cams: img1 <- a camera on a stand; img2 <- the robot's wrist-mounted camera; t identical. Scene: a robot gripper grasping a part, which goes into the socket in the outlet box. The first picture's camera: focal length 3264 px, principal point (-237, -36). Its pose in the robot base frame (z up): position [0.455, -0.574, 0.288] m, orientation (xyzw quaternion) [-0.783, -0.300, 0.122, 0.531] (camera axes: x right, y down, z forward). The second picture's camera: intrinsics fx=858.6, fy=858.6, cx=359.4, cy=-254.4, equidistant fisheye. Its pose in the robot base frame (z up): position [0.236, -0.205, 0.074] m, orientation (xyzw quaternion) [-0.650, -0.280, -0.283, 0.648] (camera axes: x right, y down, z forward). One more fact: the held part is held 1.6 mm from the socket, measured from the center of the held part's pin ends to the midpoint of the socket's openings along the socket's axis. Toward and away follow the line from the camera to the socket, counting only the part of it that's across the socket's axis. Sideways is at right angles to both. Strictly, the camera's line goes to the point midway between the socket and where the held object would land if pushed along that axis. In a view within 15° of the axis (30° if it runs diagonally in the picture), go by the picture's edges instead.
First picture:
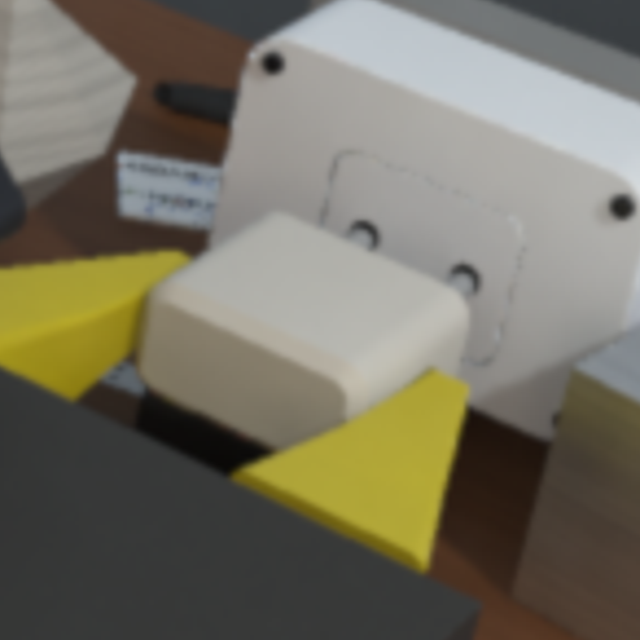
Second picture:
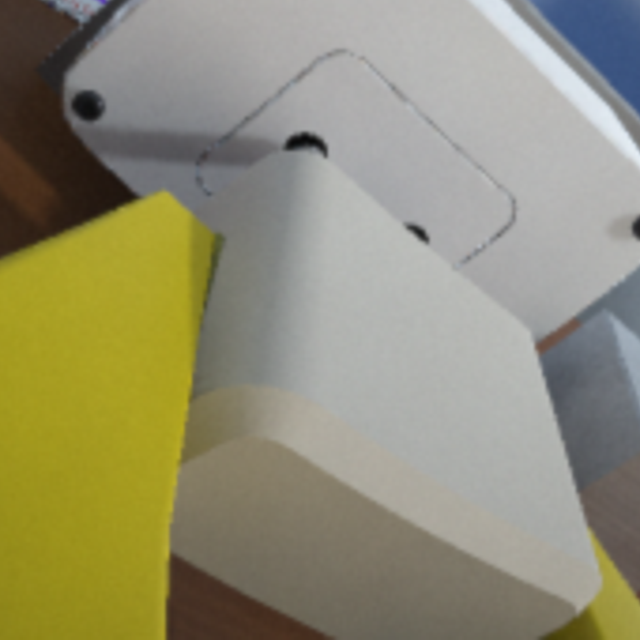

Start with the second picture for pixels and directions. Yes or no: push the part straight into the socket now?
Yes. It's lined up and straight, so slide it straight in.
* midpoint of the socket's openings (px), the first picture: (414, 257)
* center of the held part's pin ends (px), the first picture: (412, 261)
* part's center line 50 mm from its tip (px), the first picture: (267, 365)
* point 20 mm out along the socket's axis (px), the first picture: (359, 297)
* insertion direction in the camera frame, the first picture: [0.60, -0.26, 0.76]
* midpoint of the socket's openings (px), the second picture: (357, 198)
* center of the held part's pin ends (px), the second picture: (360, 206)
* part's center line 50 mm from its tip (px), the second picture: (361, 503)
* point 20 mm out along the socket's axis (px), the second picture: (357, 287)
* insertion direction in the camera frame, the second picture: [0.00, 0.00, 1.00]
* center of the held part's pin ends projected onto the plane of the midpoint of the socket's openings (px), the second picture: (360, 200)
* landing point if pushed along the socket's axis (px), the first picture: (417, 258)
